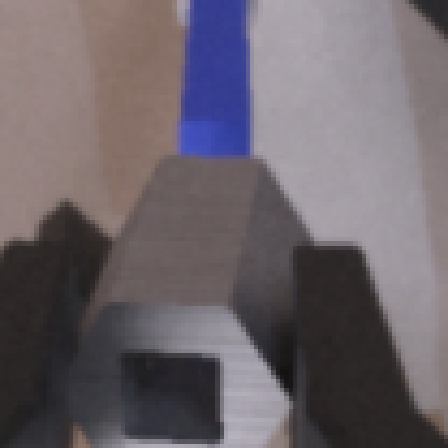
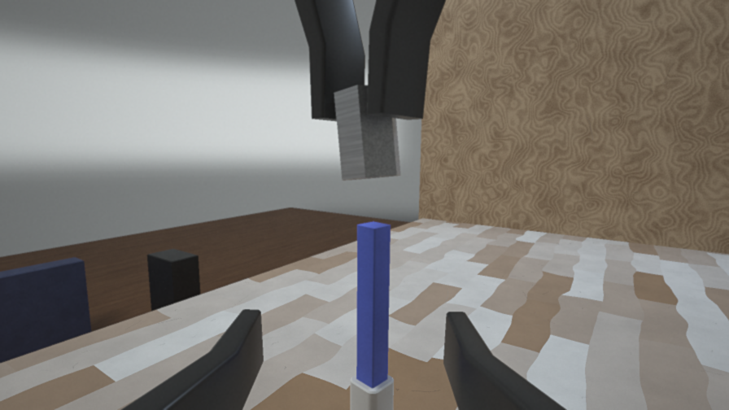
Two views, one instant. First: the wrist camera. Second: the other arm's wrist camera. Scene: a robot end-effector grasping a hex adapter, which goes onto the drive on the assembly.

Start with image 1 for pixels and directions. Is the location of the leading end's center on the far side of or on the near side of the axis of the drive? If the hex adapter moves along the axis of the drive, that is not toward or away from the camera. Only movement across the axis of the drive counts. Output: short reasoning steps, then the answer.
Image 1: leading end at [215, 233], drive at [215, 154]
Image 2: leading end at [372, 178], drive at [373, 225]
Let g be the gap along the axis, d the offset away from image 1's camera, and s the offset to the right in image 1
s ≈ 0.2 mm
In image 1 it looks 9.2 mm out along the axis: 0.43 g + 0.9 d = 9.2
In image 2 it looks 17.6 mm out along the axis: 0.98 g - 0.14 d - 0.14 s = 17.6
Solving: g = 18.2 mm, d = 1.5 mm
Final answer: Far side

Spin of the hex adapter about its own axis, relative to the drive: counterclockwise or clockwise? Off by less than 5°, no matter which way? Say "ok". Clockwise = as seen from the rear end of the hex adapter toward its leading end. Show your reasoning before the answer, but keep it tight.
Across its leading end, its midline runs from [125, 230] to [308, 237]
Matched to the drive, that would run from [125, 227] to [308, 240]
So it's rolled about 2° counterclockwise
Final answer: ok

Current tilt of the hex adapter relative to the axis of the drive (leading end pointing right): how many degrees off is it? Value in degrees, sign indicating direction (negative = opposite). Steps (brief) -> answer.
Leading end at [215, 233]
30 mm back along its center line: [174, 386]
If it were straight, that would be at [213, 387]
The difference has a component of 39.2 px left
At about 10.23 px/mm, that's 39.2 / 10.23 = 3.8 mm
Its rear end leans asin(3.8 / 30) = 7° that way, so its leading end points right
Final answer: +7
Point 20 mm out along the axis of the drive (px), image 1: [214, 230]
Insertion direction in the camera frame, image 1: [0.00, -0.23, 0.97]
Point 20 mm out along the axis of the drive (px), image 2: [374, 173]
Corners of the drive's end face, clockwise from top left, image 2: [356, 224], [373, 221], [391, 225], [374, 228]
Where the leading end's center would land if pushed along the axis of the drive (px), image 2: [371, 225]
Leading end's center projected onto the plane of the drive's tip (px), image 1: [216, 164]

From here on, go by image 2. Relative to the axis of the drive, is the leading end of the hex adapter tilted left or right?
Right

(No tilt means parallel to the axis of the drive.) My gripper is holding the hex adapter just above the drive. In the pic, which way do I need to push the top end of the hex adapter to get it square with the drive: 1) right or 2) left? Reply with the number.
1

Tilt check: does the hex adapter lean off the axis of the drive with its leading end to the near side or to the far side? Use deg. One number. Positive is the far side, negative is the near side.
-5

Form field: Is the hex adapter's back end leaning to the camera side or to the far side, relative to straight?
The back end leans 5° to the far side.
